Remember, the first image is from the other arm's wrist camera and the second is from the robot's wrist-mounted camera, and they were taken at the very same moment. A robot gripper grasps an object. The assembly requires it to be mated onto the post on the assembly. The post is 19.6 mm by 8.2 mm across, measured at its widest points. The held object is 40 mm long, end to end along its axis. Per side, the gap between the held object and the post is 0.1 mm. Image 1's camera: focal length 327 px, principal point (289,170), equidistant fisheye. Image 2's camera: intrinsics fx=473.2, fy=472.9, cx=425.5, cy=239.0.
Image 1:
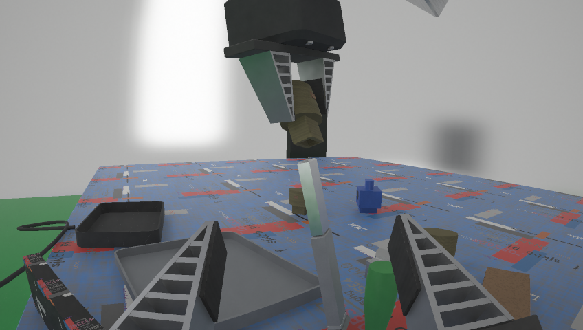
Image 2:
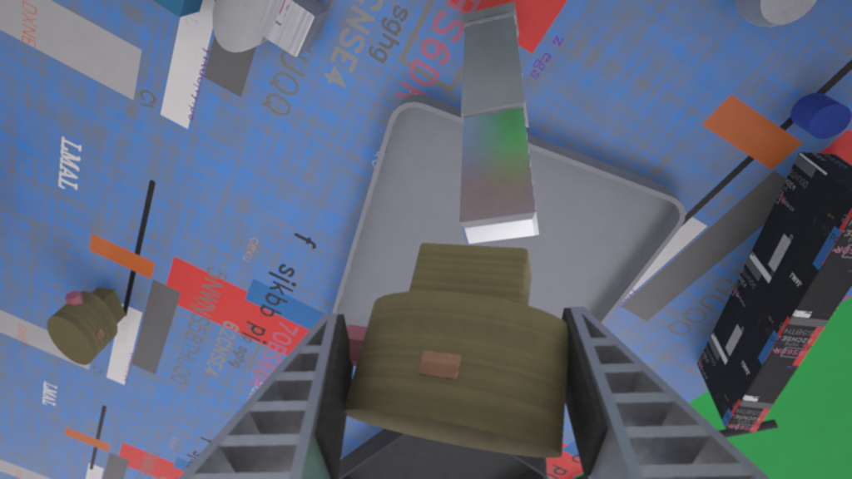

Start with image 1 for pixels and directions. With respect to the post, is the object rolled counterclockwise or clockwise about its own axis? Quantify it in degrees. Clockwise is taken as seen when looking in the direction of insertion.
clockwise, 2°

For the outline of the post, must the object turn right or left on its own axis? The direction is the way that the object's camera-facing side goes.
right

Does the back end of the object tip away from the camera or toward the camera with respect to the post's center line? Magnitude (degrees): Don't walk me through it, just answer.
away, 14°

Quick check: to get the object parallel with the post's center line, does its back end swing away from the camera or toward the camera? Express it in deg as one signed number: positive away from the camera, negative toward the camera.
-14

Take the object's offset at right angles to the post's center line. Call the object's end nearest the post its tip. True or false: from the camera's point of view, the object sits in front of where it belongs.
False

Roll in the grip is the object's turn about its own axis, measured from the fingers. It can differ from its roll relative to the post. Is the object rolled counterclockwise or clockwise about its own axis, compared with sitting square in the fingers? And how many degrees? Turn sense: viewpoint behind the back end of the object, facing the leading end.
counterclockwise, 12°
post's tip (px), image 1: (306,159)
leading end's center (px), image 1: (309,143)
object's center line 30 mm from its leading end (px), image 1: (296,104)
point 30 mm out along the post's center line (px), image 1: (298,116)
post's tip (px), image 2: (499,231)
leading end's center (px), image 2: (476,259)
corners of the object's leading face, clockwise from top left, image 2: (419,241), (528,247), (532,277), (433,270)
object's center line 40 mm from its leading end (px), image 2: (445,432)
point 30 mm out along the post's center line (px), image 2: (503,331)
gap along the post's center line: 11 mm
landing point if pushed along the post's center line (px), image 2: (476,228)
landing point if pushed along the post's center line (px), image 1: (312,158)

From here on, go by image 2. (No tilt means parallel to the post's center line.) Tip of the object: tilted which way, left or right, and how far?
9° to the right
